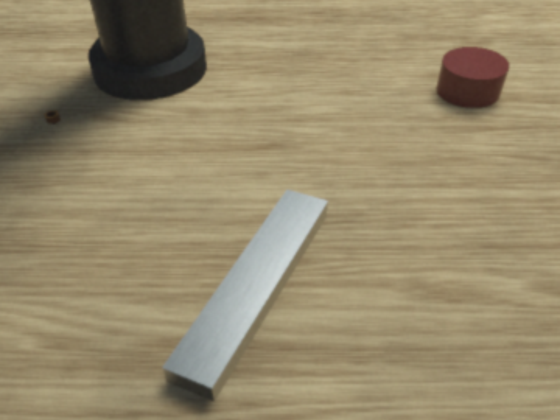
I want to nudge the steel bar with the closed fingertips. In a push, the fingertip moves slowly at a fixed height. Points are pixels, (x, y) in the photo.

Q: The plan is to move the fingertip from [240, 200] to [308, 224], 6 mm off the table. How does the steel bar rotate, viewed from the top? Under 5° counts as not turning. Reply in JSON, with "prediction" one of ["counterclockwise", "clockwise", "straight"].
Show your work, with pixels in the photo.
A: In the photo, it goes mostly right.
The center of mass is at [255, 282].
The push's line passes above the center of mass.
Pushing right, above the center of mass, turns it clockwise.
Answer: {"prediction": "clockwise"}
